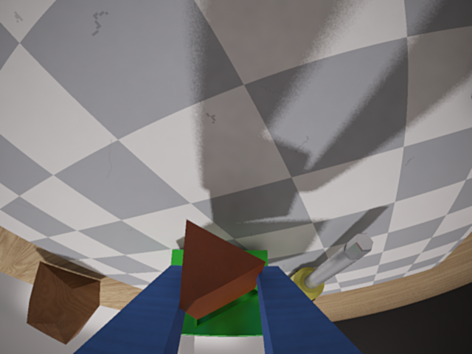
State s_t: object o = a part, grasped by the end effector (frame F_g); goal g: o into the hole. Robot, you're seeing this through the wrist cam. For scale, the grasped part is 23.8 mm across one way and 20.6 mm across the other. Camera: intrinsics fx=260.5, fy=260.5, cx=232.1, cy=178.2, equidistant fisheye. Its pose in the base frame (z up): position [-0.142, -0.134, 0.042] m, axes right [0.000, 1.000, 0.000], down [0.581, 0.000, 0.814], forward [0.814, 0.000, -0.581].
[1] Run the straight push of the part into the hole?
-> Yes. It's lined up and straight, so slide it straight in.
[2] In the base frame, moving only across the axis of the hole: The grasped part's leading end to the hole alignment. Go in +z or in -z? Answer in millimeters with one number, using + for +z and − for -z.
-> -1.1
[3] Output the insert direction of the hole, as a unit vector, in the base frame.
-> [1.00, 0.00, 0.00]
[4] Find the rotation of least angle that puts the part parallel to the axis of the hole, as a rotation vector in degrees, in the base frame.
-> [0, 0, 0]
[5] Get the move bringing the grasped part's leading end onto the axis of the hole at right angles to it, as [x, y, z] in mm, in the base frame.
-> [0.0, -0.2, -1.1]
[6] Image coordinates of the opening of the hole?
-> x=218, y=291
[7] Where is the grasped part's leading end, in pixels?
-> x=217, y=288
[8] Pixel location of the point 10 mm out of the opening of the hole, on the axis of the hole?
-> x=217, y=286
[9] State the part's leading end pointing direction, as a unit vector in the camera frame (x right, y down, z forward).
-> [0.00, 0.58, 0.81]
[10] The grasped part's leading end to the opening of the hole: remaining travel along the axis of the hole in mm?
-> Can't tell exactly from nearly end-on: roughly 3 to 15 mm. A side view would settle it.
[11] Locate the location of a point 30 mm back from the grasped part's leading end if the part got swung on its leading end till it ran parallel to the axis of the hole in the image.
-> x=210, y=265
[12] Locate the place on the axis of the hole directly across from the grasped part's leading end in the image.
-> x=216, y=285
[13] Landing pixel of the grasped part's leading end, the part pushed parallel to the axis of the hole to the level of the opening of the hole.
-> x=219, y=294
